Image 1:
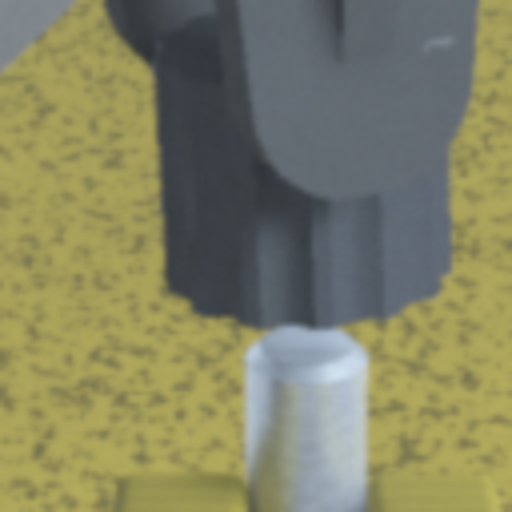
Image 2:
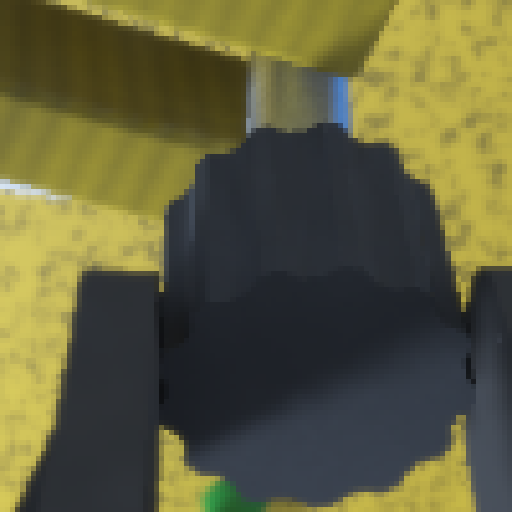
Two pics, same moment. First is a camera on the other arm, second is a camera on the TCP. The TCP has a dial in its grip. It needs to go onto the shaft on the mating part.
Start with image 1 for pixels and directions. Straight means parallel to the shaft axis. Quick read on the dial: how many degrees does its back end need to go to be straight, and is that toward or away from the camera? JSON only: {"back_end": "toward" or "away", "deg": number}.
{"back_end": "toward", "deg": 2}
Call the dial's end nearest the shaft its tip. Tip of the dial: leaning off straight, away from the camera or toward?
Toward
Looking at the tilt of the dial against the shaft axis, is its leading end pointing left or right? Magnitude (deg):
2 deg right
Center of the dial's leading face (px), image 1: (308, 273)
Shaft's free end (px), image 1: (306, 344)
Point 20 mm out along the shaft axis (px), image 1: (307, 32)
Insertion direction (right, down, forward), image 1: [0.00, 0.93, 0.38]
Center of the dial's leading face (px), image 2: (302, 242)
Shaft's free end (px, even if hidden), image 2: (301, 197)
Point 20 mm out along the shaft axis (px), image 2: (304, 409)
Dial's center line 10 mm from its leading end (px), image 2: (311, 343)
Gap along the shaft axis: 5 mm
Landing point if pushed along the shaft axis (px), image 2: (301, 198)
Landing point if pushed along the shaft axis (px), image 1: (307, 344)
